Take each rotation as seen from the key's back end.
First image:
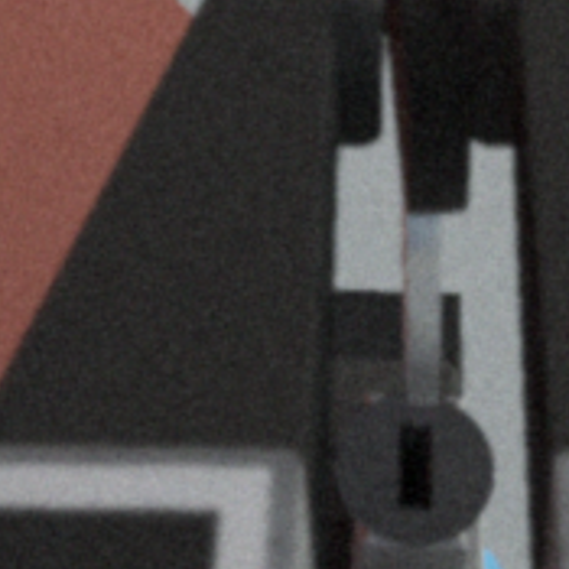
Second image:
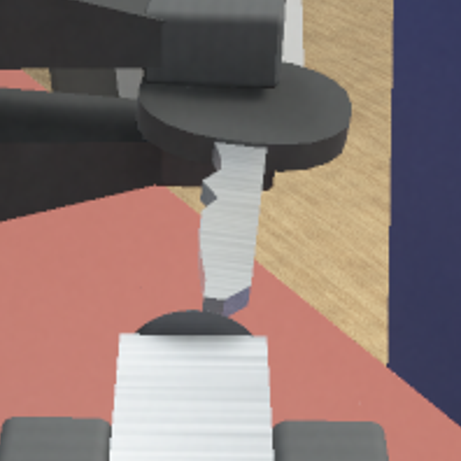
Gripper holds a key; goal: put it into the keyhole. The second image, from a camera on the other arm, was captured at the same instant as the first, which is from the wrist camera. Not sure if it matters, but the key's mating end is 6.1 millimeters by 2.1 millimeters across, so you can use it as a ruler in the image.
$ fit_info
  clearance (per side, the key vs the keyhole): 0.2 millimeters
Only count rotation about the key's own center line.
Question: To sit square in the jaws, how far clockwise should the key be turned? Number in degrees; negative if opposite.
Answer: 5

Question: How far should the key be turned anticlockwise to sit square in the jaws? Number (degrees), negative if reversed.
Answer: -5
